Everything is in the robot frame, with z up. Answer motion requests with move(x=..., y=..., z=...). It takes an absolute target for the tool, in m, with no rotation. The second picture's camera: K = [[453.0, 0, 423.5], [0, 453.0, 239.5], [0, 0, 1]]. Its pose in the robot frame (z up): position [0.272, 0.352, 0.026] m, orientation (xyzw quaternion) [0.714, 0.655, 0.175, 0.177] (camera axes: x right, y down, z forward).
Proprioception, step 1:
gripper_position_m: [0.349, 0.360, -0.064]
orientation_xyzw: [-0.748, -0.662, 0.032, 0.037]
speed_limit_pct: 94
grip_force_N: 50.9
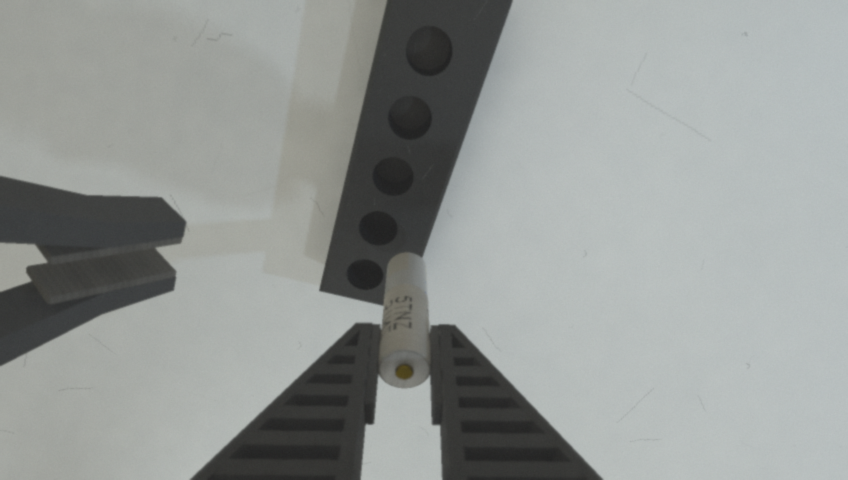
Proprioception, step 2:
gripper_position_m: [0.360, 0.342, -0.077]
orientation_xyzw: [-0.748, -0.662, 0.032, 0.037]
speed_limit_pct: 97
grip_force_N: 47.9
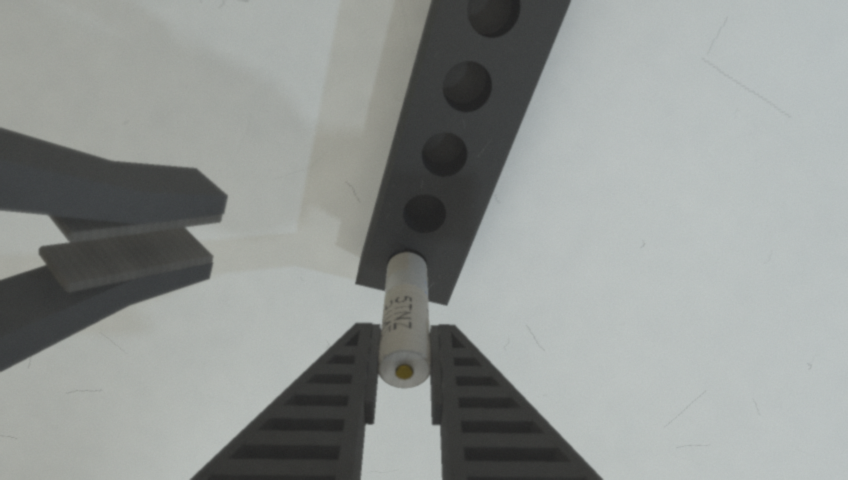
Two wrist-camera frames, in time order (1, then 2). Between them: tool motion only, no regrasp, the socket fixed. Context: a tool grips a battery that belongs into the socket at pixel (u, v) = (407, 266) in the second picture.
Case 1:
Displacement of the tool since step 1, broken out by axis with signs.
[0.011, -0.018, -0.013]
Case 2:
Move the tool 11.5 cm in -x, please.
move(x=0.245, y=0.342, z=-0.077)
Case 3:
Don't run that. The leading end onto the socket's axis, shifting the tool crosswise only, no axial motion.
move(x=0.360, y=0.342, z=-0.077)
